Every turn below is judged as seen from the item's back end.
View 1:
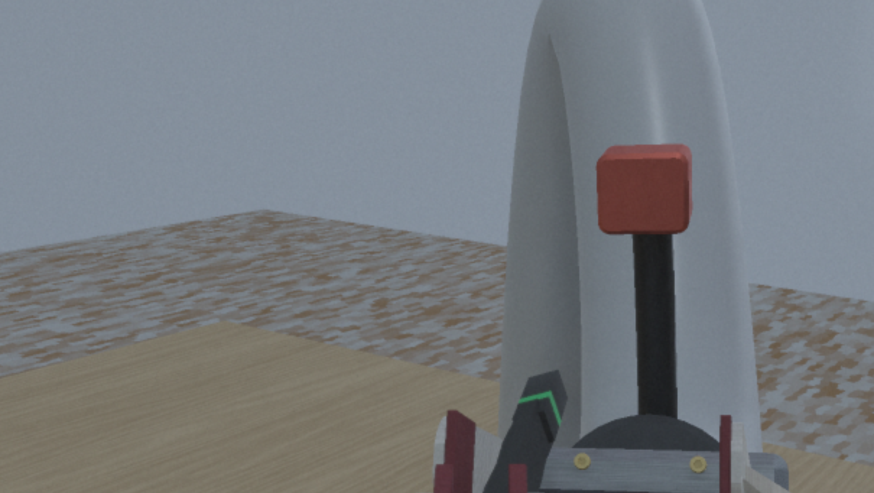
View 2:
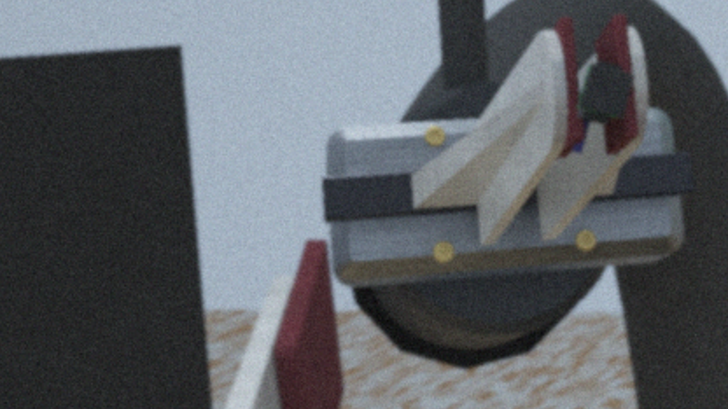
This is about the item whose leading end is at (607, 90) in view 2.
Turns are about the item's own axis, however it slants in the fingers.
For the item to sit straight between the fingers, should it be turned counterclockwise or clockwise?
Clockwise
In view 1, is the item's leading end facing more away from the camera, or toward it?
Away
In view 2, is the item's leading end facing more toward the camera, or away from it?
Toward
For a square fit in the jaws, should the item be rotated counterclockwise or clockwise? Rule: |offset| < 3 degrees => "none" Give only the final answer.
Clockwise
